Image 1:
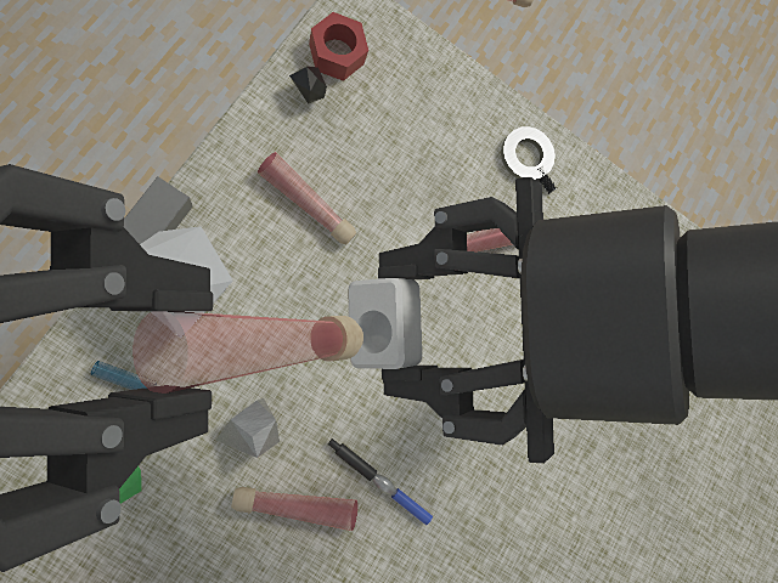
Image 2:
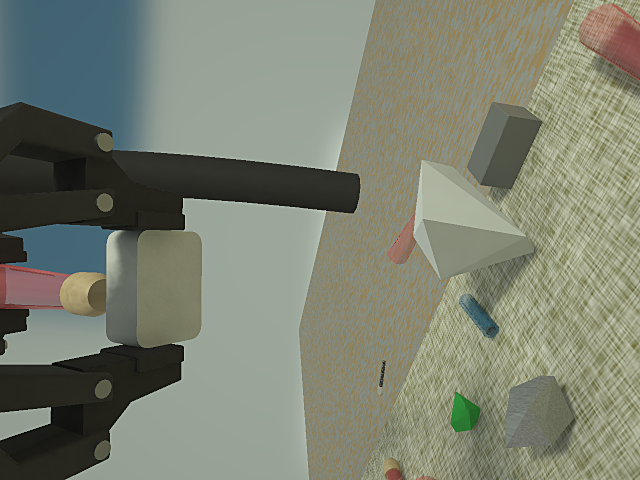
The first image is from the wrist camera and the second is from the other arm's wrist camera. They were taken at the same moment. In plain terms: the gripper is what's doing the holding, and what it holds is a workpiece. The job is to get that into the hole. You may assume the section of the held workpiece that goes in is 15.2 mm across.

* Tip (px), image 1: (350, 337)
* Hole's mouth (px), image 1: (373, 331)
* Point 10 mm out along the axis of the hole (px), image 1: (359, 332)
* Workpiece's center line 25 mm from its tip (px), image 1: (306, 340)
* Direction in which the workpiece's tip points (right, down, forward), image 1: [0.51, 0.02, 0.86]
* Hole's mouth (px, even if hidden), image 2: (137, 294)
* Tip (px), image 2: (102, 295)
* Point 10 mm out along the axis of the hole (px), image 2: (118, 292)
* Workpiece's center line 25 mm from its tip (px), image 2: (62, 291)
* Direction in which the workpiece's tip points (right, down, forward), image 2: [0.84, -0.01, -0.55]
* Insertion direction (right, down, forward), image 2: [0.84, 0.00, -0.55]
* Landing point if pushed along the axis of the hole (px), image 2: (134, 298)
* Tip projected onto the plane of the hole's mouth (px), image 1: (375, 335)
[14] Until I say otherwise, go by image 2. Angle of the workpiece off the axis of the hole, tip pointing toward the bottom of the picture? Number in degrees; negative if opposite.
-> 0
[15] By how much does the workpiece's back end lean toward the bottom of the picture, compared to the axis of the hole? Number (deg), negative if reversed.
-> 0
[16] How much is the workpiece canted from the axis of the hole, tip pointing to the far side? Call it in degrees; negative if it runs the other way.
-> 0
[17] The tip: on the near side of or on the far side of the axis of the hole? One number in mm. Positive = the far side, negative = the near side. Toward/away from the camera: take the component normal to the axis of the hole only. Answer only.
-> -0.8
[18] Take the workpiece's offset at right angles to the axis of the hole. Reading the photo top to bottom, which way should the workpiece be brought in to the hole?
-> Toward the top
